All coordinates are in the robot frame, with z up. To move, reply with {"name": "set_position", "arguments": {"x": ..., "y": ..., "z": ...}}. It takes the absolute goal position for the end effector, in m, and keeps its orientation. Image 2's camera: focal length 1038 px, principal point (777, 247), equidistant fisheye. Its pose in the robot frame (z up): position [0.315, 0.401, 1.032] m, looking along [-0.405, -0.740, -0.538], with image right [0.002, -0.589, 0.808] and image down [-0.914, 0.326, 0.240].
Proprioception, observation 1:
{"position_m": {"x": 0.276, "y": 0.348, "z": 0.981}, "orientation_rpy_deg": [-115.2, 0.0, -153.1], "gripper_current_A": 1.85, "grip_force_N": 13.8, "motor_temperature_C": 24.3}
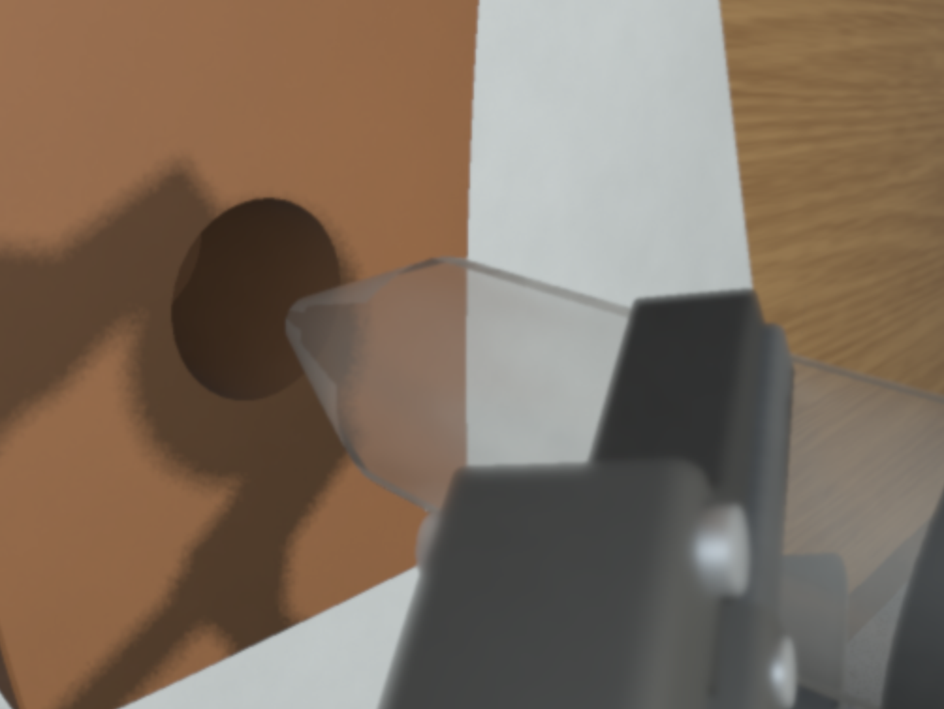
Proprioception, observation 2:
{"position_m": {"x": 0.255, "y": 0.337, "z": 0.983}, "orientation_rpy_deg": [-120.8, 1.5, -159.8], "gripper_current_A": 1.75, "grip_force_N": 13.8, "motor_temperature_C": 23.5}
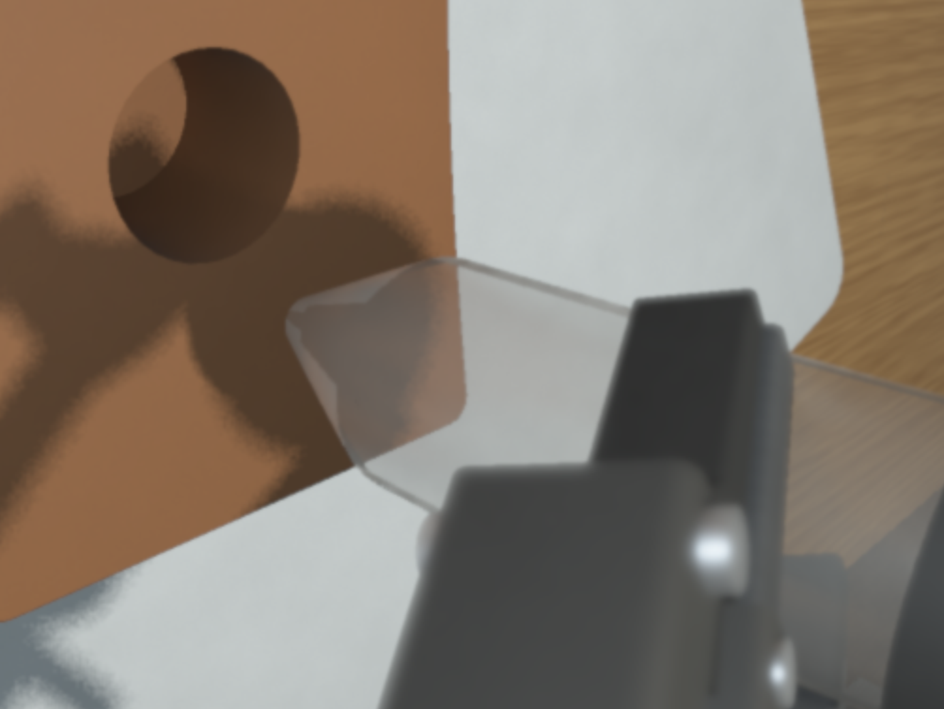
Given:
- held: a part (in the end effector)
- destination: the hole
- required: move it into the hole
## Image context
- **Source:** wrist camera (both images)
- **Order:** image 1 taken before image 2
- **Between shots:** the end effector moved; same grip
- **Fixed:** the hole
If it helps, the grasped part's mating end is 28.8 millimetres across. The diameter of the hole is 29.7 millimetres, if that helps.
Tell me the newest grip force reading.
13.8 N
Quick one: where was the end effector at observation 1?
{"x": 0.276, "y": 0.348, "z": 0.981}
